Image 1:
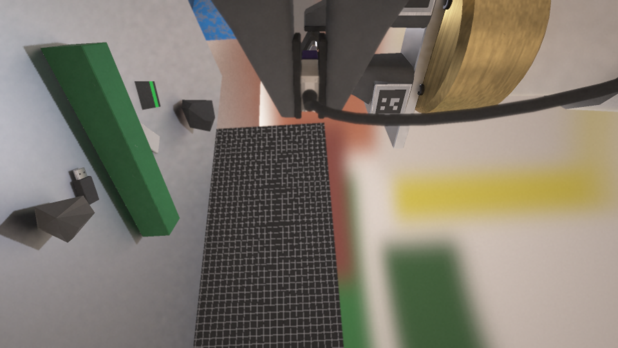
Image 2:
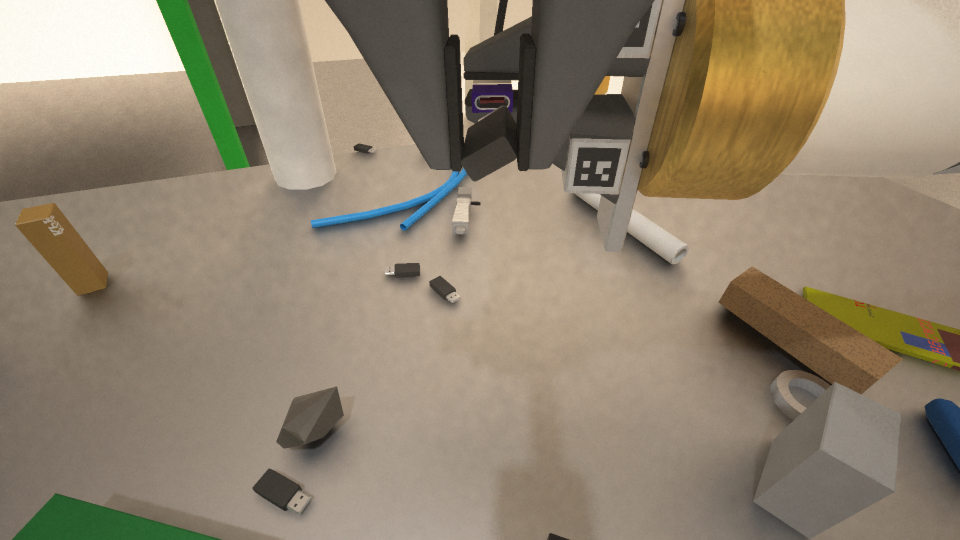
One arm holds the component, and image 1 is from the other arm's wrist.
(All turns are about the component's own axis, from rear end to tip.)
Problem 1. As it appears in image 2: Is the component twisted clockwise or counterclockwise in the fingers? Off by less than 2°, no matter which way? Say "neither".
counterclockwise

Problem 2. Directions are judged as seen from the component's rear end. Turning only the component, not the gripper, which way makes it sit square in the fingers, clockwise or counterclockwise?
clockwise
